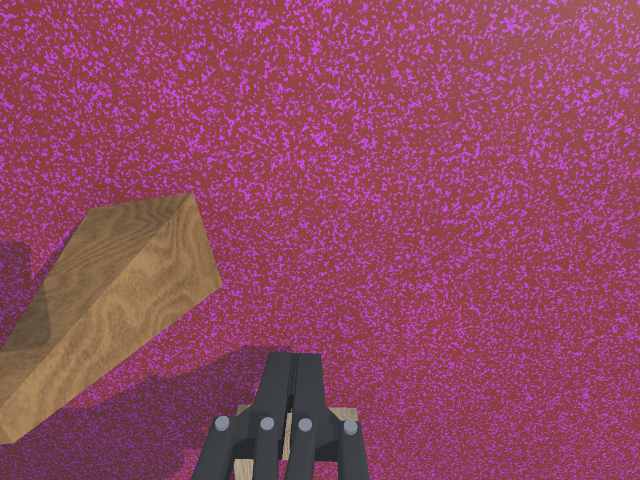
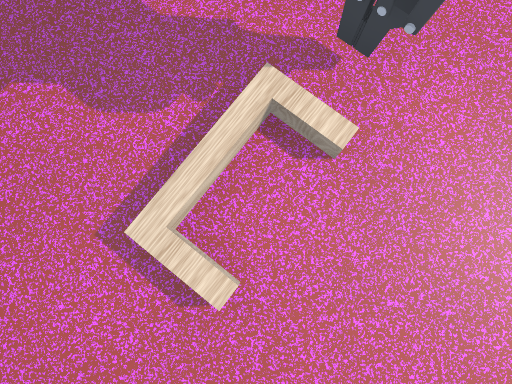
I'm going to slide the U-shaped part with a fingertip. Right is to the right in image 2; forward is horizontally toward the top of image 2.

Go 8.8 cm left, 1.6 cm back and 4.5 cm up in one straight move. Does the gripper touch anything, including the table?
No.
